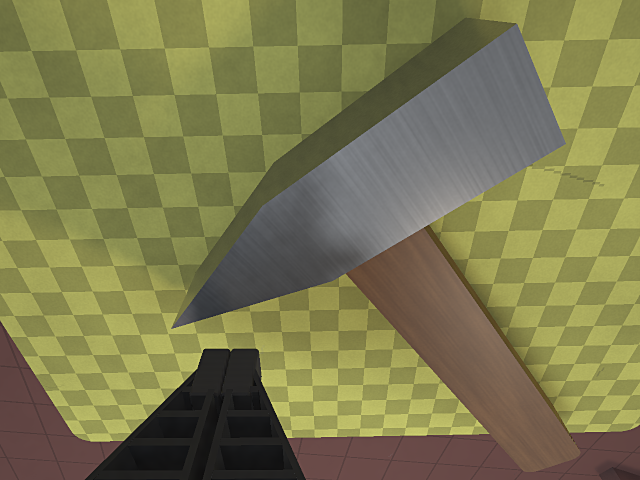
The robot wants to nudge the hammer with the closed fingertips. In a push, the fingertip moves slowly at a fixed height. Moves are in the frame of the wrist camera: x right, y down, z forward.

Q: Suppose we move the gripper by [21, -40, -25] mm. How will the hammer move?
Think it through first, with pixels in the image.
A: The push goes from [233, 363] to [291, 244].
In the image, it goes mostly up.
The center of mass is at [367, 202]. Projected to the push's height, it's at [372, 219].
The push's line passes left of the center of mass.
Pushing up, left of the center of mass, turns it clockwise.
Answer: It slides, and turns clockwise by about 20° (seen from above).
